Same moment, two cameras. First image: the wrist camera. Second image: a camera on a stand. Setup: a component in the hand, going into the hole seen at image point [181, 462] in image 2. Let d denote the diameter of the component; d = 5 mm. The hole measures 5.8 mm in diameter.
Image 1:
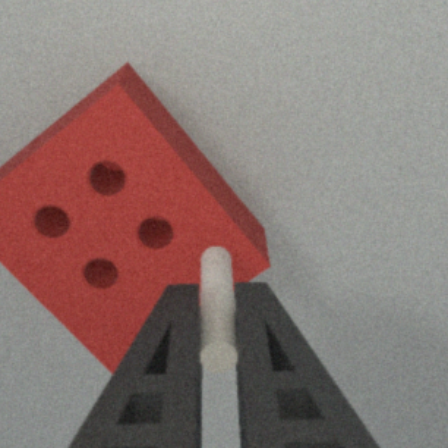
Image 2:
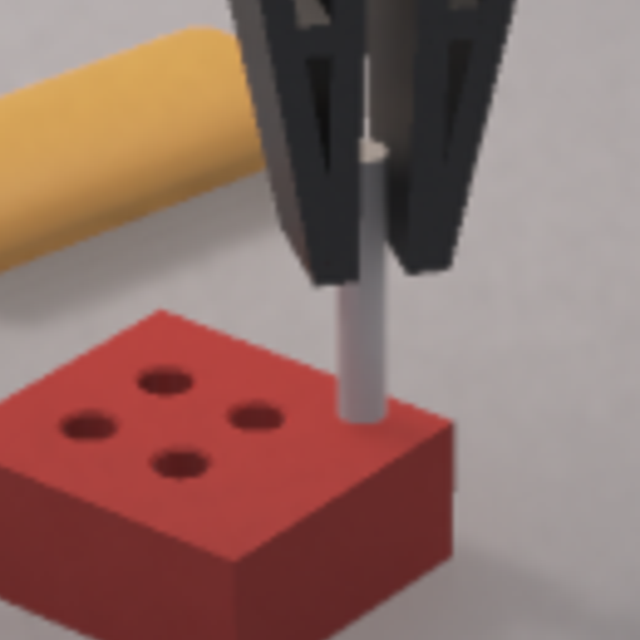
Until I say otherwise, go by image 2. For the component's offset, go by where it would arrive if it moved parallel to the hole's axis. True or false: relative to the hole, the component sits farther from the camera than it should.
True

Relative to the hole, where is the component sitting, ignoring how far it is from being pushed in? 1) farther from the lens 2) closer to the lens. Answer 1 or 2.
1

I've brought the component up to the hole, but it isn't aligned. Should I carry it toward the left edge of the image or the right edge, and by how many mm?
The left edge, 18.5 mm

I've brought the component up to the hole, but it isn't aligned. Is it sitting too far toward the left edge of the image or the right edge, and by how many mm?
The right edge, 18.5 mm

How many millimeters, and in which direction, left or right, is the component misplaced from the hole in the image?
18.5 mm, right
